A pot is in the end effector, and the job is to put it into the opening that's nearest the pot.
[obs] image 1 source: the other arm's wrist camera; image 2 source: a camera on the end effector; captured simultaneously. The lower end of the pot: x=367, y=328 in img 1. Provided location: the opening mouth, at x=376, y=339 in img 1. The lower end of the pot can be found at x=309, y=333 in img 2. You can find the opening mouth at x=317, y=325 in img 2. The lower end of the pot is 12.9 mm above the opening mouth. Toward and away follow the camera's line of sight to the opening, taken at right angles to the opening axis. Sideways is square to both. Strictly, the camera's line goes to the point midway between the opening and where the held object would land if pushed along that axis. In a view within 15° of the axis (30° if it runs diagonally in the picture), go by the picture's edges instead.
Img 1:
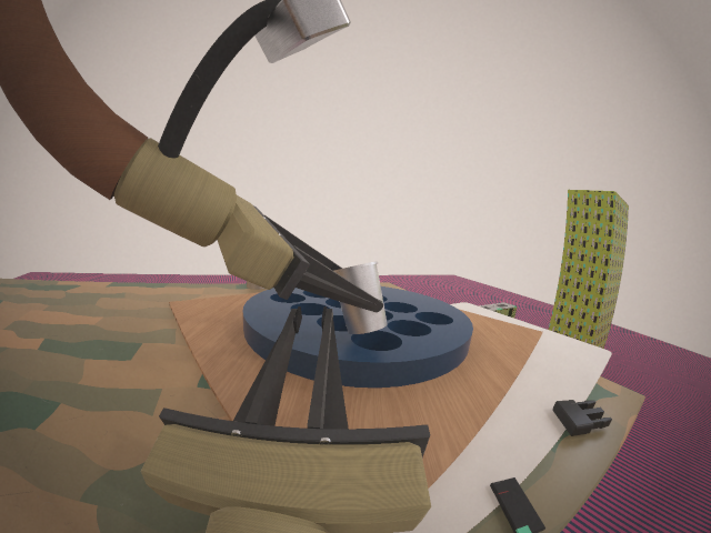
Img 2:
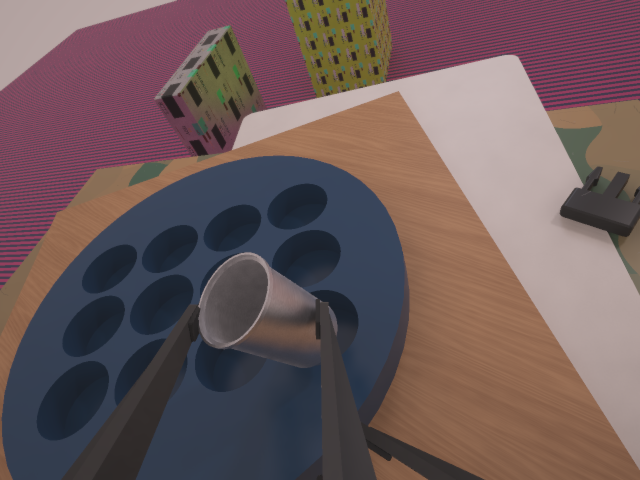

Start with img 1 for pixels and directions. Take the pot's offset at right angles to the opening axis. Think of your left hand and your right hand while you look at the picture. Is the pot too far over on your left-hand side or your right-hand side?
It's too far over on the left-hand side.
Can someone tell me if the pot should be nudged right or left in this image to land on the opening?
It should be nudged right.
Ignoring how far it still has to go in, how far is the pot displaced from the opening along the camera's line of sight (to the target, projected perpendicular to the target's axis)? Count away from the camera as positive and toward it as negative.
-7.0 mm
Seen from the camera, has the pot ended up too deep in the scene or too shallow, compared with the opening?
Too shallow
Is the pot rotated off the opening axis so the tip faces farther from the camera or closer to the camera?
Closer
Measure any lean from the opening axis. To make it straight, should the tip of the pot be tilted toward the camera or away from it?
The tip should be tilted 9.1° away from the camera.
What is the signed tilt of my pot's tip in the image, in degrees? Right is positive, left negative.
17.9°
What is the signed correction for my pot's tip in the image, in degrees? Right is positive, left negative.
-17.9°
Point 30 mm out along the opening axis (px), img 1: x=380, y=308
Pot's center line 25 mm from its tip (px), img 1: x=361, y=301
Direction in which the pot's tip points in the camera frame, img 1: [0.22, 0.98, -0.03]
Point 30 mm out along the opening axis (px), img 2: x=300, y=297
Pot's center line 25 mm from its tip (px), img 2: x=278, y=319
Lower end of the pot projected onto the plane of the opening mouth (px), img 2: x=316, y=344
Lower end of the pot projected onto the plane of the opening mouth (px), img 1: x=366, y=341
